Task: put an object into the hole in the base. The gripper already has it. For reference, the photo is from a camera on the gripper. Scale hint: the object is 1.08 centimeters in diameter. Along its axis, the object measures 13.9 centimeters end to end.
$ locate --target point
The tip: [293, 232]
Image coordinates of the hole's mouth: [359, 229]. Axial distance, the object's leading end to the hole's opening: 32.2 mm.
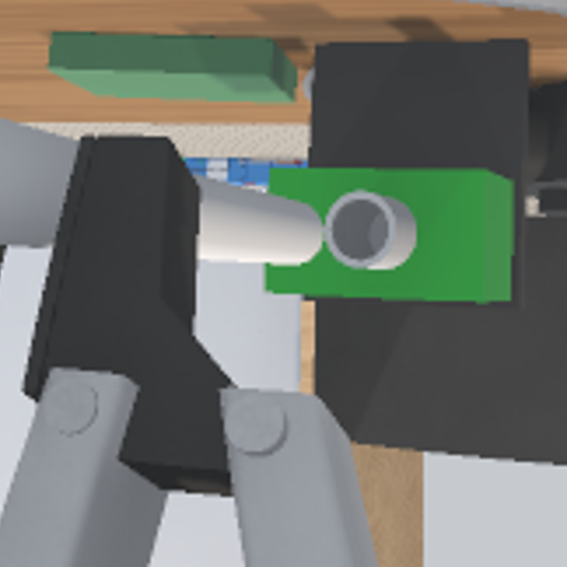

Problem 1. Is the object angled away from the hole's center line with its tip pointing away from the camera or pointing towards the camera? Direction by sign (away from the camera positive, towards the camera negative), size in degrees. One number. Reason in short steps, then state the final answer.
If it were straight, the object would be seen about 24° from end-on
It's seen about 15° from end-on
Its tail end leans 24 - 15 = 9° towards the camera, so its tip points away from the camera
Answer: 9
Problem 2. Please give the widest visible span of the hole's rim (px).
61 px
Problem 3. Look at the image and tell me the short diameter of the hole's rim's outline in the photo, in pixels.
57 px
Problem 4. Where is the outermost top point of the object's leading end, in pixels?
[297, 201]
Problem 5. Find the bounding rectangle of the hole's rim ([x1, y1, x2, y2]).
[331, 199, 388, 259]
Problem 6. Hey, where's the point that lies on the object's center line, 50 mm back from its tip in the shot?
[192, 216]
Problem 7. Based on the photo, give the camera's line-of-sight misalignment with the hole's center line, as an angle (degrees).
21°
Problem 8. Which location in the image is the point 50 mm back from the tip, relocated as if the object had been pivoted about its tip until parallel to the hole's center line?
[141, 210]
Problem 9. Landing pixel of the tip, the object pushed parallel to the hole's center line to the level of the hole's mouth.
[359, 241]
